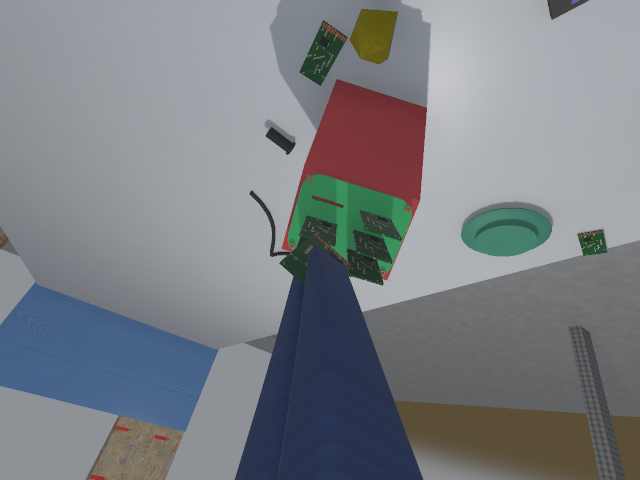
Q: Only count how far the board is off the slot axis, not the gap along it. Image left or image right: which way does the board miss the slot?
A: Image right

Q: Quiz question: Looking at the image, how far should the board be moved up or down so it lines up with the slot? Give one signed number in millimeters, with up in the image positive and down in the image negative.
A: +5.8 mm

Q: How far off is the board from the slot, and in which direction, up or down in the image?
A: 5.8 mm down

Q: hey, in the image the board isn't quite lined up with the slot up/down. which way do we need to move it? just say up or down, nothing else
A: up

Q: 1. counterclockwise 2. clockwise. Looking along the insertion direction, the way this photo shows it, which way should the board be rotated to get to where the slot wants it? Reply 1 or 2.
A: 1

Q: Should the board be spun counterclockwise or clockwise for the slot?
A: Counterclockwise
